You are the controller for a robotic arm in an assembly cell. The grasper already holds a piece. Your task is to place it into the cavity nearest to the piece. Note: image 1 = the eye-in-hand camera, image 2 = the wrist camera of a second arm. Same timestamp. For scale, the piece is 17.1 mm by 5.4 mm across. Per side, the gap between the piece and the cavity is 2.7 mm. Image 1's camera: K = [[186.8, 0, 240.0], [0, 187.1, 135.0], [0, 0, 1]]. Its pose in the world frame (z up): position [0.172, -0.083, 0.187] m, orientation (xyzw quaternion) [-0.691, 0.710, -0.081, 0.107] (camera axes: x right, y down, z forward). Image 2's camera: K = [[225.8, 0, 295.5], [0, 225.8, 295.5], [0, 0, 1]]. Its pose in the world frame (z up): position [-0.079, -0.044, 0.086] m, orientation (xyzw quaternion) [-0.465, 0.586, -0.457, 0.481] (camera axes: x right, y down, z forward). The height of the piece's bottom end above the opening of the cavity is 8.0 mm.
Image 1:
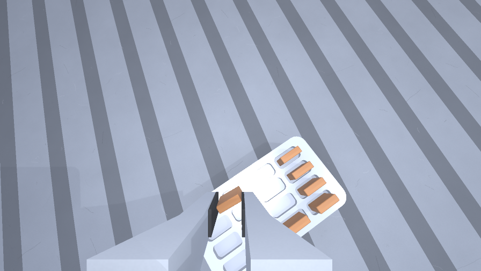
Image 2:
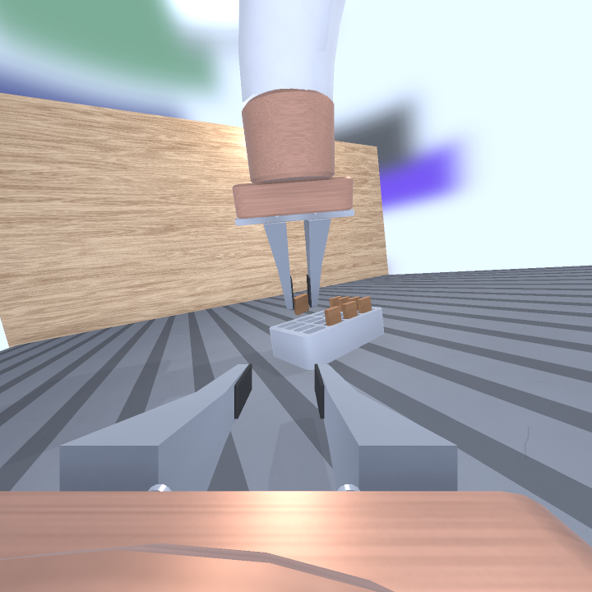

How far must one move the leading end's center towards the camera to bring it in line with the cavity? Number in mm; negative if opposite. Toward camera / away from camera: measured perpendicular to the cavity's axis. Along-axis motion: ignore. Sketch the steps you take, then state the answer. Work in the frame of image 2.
Leading end at (302, 312), cavity at (305, 318)
Gap along the axis ≈ 8.0 mm
Pushed straight in, it lands at (303, 319)
Its miss has a component of 0.2 px closer to the camera
Scale that way ≈ 0.2 px/mm
Offset = 0.2 / 0.2 = 1.0 mm
Final answer: -1.0

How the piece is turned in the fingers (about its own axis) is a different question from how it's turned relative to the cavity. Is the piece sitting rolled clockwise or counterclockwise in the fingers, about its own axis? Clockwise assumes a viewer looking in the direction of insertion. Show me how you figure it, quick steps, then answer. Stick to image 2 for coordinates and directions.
Across its leading end, its midline runs from (296, 315) to (307, 309)
Square in the fingers, that would run from (294, 313) to (309, 311)
So it's rolled about 31° counterclockwise
Final answer: counterclockwise

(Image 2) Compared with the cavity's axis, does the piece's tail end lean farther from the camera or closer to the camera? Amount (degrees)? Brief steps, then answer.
If it were straight, the piece would be seen about 79° from end-on
It's seen about 62° from end-on
Its tail end leans 79 - 62 = 17° closer to the camera, so its leading end points farther from the camera
Final answer: 17° closer

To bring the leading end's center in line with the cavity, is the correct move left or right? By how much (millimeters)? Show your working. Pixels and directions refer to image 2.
Leading end at (302, 312), cavity at (305, 318)
Gap along the axis ≈ 8.0 mm
Pushed straight in, it lands at (303, 319)
Its miss has a component of 2.7 px left
Scale that way ≈ 0.89 px/mm
Offset = 2.7 / 0.89 = 3.0 mm
Final answer: 3.0 mm right

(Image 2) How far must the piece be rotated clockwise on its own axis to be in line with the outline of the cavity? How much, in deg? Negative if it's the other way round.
-3
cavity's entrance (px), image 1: (235, 192)
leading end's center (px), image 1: (231, 194)
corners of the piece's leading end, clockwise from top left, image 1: (219, 196), (238, 185), (242, 191), (223, 202)
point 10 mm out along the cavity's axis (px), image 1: (235, 193)
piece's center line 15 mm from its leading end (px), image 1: (229, 201)
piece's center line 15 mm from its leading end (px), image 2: (300, 300)
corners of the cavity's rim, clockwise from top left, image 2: (294, 320), (309, 316), (316, 316), (301, 321)
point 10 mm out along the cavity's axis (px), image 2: (304, 310)
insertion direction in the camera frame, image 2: [0.14, 0.98, 0.12]
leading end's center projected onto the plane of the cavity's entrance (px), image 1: (232, 193)
